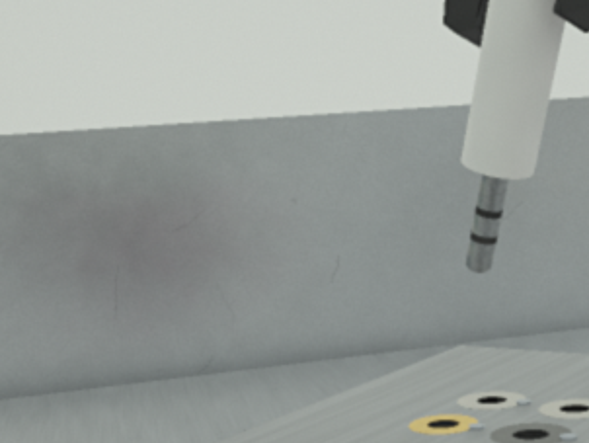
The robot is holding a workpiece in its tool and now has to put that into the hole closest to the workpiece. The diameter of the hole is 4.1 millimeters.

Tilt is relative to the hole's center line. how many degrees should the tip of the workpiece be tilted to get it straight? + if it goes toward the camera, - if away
+15°
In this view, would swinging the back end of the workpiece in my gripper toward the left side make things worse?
No
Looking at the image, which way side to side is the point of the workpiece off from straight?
Left
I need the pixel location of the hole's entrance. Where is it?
[491, 400]
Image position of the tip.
[477, 269]
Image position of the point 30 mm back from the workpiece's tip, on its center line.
[522, 36]
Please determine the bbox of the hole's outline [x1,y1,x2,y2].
[476, 396, 506, 404]
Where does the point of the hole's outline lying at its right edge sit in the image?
[507, 399]
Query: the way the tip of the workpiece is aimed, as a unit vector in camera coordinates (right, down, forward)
[-0.14, 0.87, 0.47]
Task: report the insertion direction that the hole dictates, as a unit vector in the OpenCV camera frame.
[0.07, 0.97, 0.22]
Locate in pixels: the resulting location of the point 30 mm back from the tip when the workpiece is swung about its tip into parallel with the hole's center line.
[465, 30]
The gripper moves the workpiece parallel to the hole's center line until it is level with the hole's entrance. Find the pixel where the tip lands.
[484, 399]
